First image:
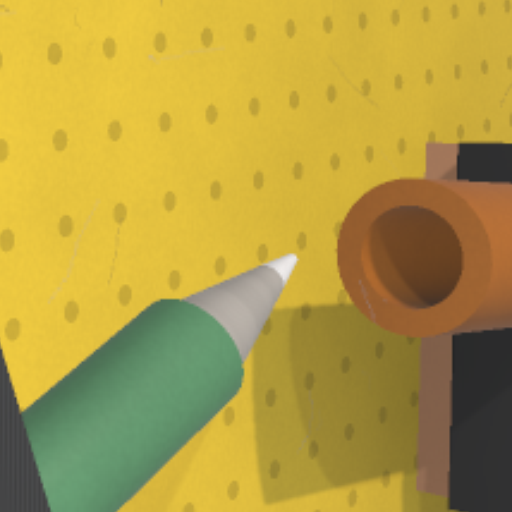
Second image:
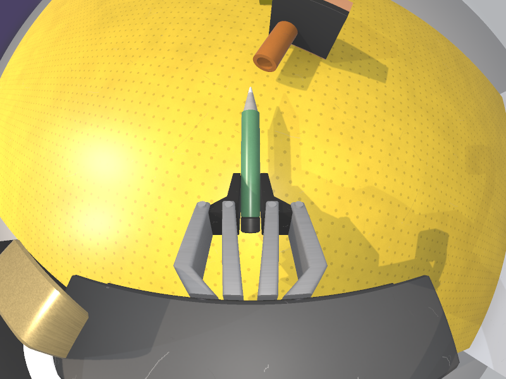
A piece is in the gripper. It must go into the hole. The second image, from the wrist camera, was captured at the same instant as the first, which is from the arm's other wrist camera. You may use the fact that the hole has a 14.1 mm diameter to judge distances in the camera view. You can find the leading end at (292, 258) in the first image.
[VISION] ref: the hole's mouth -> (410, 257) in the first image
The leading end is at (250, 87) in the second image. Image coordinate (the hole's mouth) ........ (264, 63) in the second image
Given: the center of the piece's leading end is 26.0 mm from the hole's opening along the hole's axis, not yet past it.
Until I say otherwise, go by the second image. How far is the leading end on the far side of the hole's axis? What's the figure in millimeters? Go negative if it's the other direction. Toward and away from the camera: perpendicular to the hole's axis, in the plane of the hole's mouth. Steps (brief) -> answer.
The second image: leading end at (250, 87), hole at (264, 63)
The first image: leading end at (292, 258), hole at (410, 257)
Let g be the gap along the axis, d the offset away from the second image's camera, and s the offset to the right in the second image
s ≈ 0.6 mm
In the second image it looks 22.3 mm out along the axis: 0.81 g + 0.59 d = 22.3
In the first image it looks 13.4 mm out along the axis: 0.44 g + 0.83 d + 0.34 s = 13.4
Solving: g = 26.0 mm, d = 2.1 mm
Final answer: +2.1
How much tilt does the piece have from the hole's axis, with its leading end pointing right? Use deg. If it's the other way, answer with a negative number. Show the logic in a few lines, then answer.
Leading end at (250, 87)
50 mm back along its center line: (250, 147)
If it were straight, that would be at (219, 140)
The difference has a component of 29.6 px right
At about 1.39 px/mm, that's 29.6 / 1.39 = 21.3 mm
Its tail end leans asin(21.3 / 50) = 25° that way, so its leading end points left
Final answer: -25
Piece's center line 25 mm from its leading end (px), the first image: (181, 359)
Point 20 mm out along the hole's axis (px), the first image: (334, 259)
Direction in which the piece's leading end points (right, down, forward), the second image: [0.00, -1.00, 0.08]
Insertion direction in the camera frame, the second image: [0.44, -0.89, 0.07]
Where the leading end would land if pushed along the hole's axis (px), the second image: (264, 65)
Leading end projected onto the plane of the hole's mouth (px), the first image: (394, 256)
